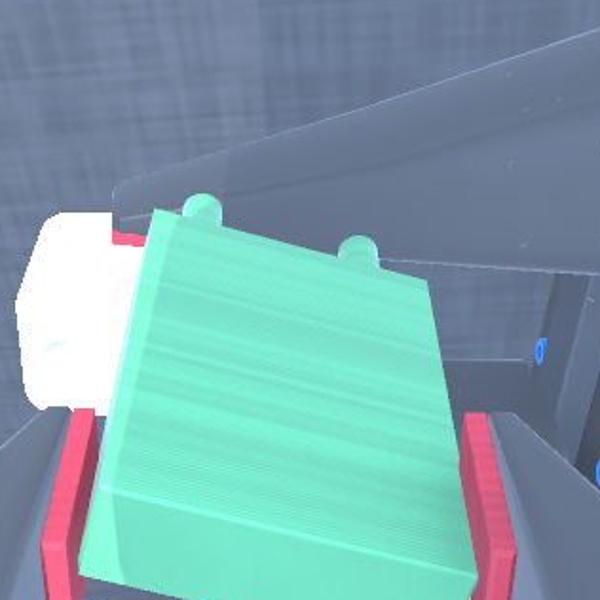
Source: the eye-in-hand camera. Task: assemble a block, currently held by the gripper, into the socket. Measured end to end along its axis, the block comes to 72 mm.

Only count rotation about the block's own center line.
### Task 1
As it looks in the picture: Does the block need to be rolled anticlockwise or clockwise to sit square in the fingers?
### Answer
Anticlockwise
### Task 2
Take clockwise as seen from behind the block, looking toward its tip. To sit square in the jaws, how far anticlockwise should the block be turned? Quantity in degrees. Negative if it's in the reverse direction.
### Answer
16
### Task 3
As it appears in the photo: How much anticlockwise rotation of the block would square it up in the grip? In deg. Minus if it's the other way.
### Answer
16
